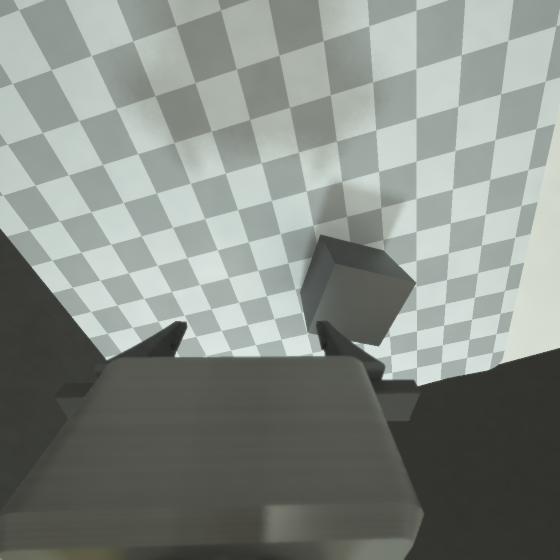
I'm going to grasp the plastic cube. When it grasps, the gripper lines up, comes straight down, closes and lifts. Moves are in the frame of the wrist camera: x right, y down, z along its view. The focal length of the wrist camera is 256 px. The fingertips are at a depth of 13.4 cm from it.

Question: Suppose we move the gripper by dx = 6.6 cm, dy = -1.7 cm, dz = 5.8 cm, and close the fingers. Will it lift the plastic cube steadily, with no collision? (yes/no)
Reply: yes

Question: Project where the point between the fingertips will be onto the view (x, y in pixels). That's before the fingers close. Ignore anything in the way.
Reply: (349, 287)
